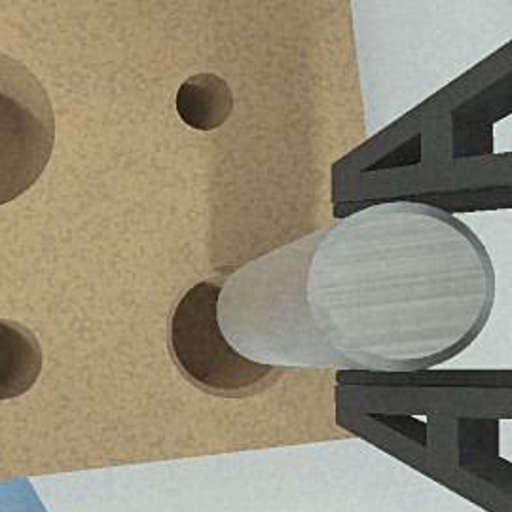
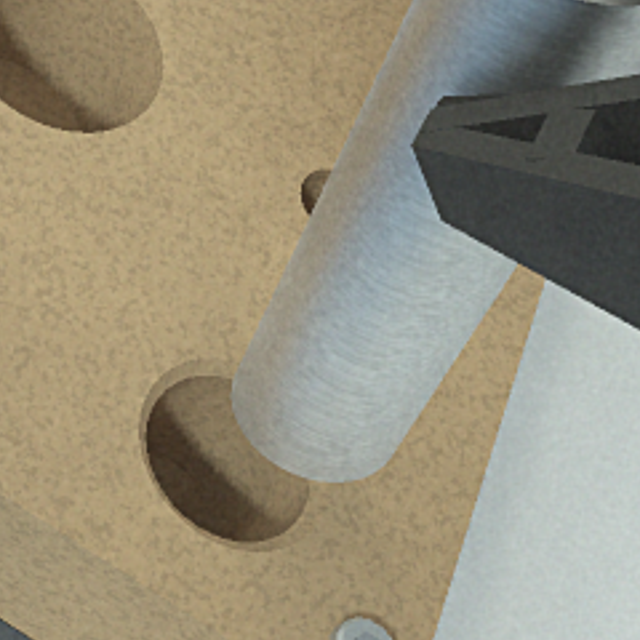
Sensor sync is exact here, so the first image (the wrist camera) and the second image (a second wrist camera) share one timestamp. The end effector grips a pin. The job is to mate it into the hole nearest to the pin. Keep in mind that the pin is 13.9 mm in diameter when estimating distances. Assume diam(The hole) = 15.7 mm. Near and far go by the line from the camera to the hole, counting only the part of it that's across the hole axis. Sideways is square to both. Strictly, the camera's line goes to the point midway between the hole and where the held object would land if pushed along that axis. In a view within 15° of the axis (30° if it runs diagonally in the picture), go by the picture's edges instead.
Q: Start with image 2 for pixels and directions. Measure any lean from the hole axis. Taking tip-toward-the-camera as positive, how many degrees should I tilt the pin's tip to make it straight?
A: 5 degrees

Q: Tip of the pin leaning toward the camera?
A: No

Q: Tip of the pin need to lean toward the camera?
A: Yes

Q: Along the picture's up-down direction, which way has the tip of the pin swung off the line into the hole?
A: Downward

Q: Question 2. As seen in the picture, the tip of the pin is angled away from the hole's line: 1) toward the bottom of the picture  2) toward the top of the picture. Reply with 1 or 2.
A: 1

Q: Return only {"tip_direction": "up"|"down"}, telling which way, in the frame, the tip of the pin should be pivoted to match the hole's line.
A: {"tip_direction": "up"}

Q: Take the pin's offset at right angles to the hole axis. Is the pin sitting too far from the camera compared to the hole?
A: Yes

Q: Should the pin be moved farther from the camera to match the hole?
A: No
